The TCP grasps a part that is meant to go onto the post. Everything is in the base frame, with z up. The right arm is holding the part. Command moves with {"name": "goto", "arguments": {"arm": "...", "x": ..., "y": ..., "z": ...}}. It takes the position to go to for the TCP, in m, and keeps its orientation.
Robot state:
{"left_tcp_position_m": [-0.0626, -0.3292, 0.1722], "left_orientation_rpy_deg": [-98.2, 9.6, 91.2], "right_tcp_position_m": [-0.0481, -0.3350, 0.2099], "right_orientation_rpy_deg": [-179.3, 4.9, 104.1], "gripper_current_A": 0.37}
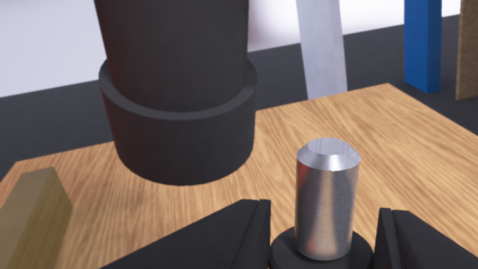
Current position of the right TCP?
[-0.0481, -0.3350, 0.2099]

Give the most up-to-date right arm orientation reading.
[-179.3, 4.9, 104.1]
